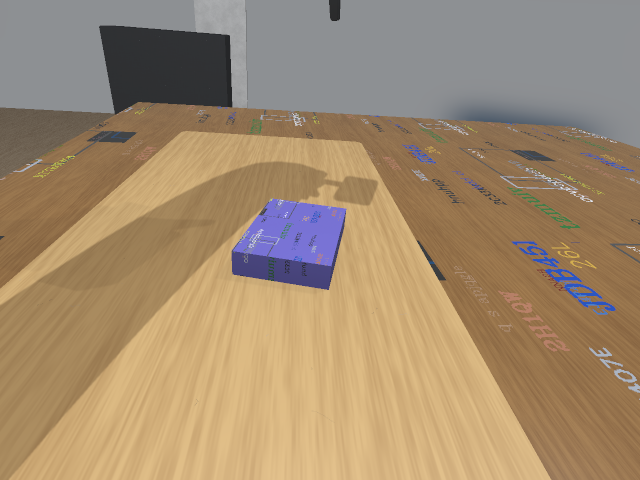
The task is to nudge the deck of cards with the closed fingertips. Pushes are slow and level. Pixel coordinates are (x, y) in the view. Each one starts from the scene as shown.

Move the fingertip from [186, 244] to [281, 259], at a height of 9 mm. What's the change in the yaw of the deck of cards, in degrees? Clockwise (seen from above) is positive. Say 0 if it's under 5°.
-25

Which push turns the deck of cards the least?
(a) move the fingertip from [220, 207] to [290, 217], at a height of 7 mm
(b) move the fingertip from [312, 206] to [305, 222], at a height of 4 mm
(b)

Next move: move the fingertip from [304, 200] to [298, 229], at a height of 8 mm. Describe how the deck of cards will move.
It slides along with almost no turn.
